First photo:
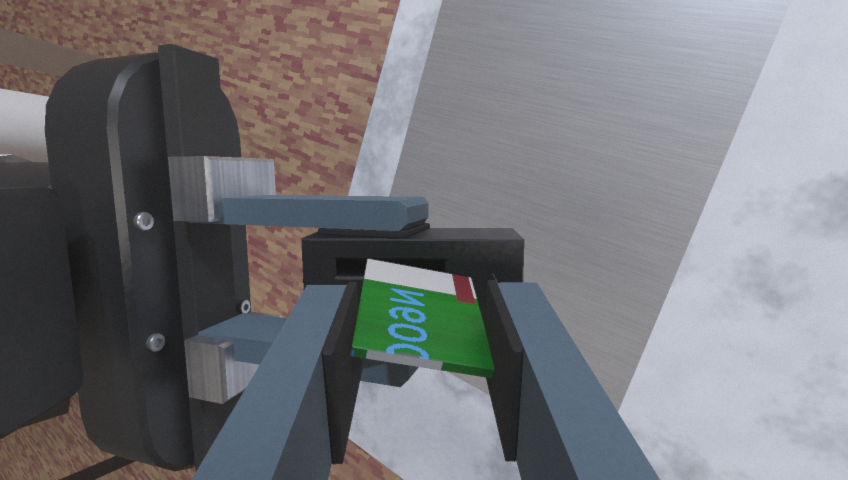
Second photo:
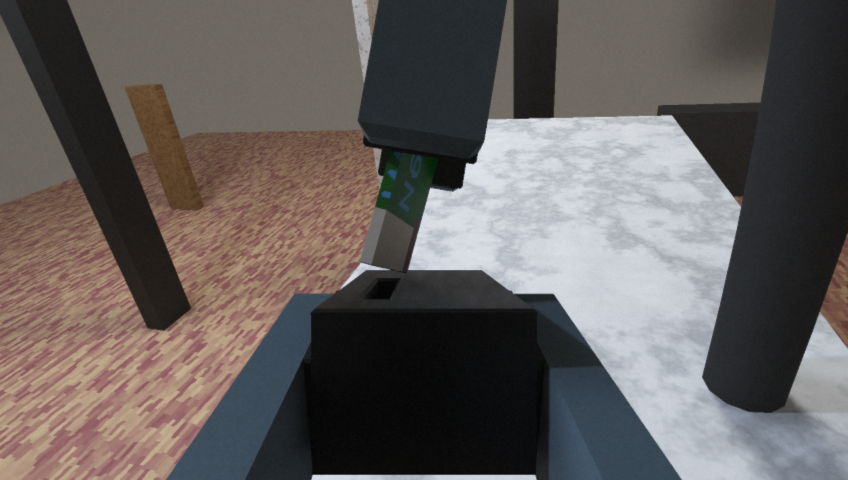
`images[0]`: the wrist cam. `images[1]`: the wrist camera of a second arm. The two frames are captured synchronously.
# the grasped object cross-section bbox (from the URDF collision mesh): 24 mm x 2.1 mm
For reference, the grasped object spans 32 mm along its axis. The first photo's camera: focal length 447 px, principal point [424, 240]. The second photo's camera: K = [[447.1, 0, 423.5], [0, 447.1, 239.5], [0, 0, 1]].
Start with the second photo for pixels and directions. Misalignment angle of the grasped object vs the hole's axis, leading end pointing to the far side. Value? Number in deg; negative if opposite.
-5
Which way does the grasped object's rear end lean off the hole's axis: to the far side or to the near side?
Far side
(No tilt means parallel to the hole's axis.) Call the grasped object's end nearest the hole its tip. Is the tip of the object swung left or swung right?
It's swung left.
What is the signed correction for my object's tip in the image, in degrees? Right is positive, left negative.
15°
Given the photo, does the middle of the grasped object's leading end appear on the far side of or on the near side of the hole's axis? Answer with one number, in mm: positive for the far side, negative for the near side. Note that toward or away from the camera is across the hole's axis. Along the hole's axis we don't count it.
7.0
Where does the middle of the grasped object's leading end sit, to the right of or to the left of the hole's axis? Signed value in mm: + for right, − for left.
0.7
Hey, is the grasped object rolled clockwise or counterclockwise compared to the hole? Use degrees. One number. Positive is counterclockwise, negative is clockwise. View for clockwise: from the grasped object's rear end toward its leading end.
-13
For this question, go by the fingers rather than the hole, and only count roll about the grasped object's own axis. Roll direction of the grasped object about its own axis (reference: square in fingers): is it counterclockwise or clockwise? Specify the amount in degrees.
13 degrees clockwise
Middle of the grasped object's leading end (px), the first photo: [419, 272]
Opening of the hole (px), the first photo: [389, 268]
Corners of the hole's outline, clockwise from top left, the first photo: [335, 260], [445, 260], [445, 277], [335, 276]
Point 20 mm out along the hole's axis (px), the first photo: [374, 291]
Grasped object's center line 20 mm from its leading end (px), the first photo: [421, 321]
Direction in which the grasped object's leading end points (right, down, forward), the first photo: [-0.04, -0.40, 0.92]
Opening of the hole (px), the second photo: [382, 286]
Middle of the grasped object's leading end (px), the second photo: [386, 268]
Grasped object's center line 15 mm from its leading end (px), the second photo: [407, 193]
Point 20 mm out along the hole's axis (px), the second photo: [382, 171]
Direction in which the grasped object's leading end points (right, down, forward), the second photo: [-0.26, 0.96, -0.07]
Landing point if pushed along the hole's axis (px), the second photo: [386, 281]
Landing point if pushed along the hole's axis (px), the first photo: [419, 269]
